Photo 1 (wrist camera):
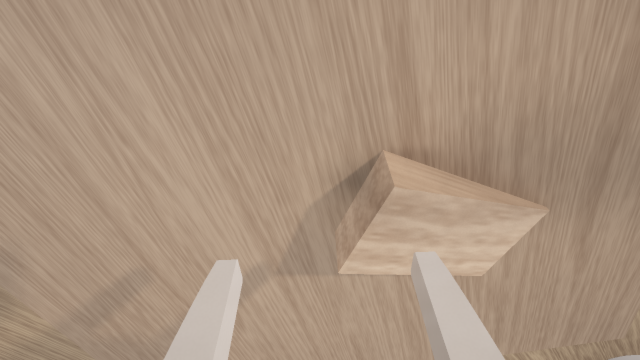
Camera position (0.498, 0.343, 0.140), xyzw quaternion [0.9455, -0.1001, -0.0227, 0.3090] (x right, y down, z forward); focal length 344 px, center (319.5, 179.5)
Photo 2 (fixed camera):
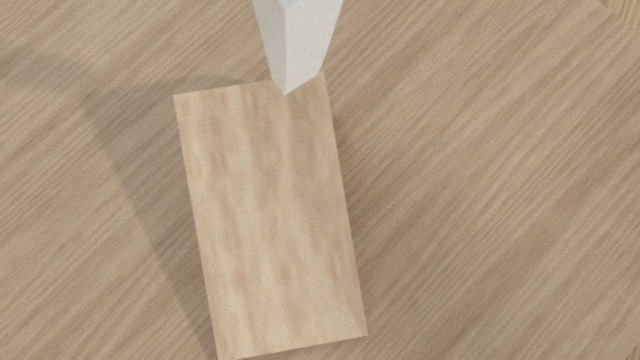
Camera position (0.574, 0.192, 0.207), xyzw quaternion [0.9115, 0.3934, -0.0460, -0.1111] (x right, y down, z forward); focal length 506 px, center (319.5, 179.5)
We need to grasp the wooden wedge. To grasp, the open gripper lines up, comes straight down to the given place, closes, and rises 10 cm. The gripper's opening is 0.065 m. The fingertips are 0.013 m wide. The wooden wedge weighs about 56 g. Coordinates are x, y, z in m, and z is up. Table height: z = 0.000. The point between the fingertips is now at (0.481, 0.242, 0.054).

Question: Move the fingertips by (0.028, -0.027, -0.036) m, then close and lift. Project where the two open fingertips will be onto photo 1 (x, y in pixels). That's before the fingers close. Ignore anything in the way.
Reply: (324, 238) and (454, 233)

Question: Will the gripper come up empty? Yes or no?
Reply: Yes
